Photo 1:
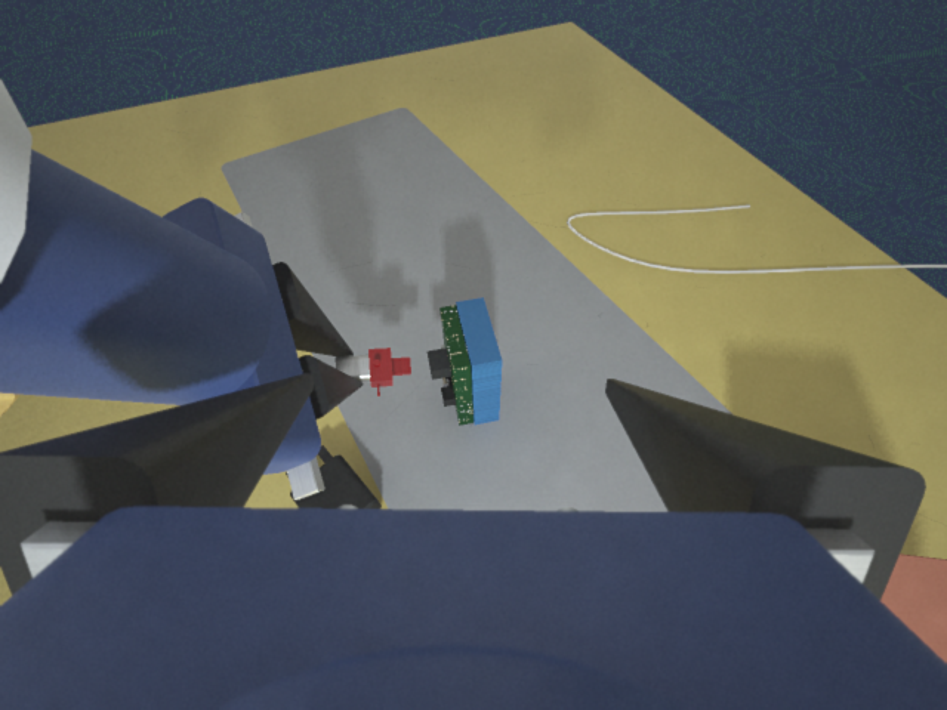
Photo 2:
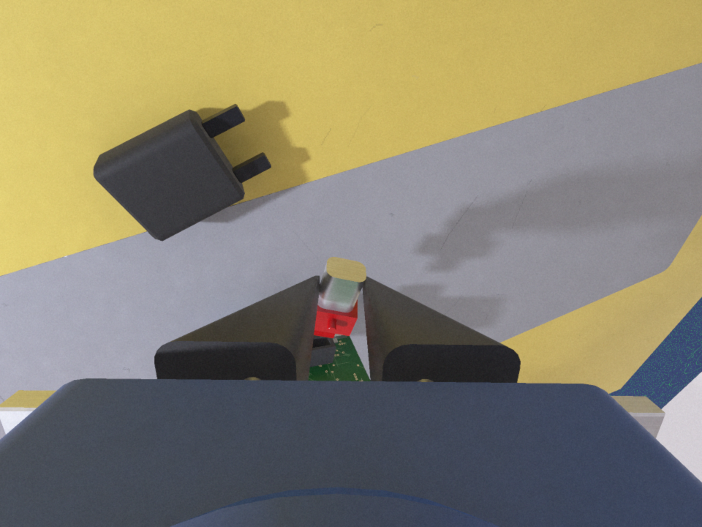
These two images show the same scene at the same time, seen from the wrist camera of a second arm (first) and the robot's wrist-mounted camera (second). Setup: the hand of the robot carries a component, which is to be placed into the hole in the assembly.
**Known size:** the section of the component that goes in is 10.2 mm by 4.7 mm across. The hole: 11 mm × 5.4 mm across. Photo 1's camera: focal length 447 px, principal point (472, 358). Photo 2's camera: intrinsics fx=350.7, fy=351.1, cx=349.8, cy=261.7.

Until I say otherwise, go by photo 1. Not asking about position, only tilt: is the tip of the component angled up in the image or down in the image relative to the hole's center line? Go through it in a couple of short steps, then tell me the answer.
Tip at (410, 365)
30 mm back along its center line: (361, 369)
If it were straight, that would be at (362, 374)
The difference has a component of 5.5 px up in the image
At about 1.62 px/mm, that's 5.5 / 1.62 = 3.4 mm
Its tail end leans asin(3.4 / 30) = 7° that way, so its tip points down in the image
Answer: down
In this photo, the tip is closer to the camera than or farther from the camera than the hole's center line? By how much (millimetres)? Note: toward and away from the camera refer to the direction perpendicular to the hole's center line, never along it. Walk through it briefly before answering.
Photo 1: tip at (410, 365), hole at (429, 365)
Photo 2: tip at (323, 332), hole at (319, 341)
Let g be the gap along the axis, d the offset away from photo 1's camera, and s the offset downward in photo 1
s ≈ -2.0 mm
In photo 1 it looks 11.5 mm out along the axis: 1.0 g = 11.5
In photo 2 it looks 4.5 mm out along the axis: 0.68 g + 0.73 d + 0.13 s = 4.5
Solving: g = 11.5 mm, d = -4.2 mm
Answer: 4.2 mm closer
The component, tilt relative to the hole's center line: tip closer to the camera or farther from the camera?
farther
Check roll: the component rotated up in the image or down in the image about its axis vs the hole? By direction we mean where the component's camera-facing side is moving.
down
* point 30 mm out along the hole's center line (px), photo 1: (382, 374)
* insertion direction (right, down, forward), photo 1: [0.98, -0.18, 0.09]
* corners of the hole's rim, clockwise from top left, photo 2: (307, 339), (327, 336), (330, 344), (310, 347)
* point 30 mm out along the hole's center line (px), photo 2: (327, 298)
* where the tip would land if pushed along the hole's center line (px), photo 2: (320, 348)
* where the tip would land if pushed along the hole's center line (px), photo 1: (428, 362)
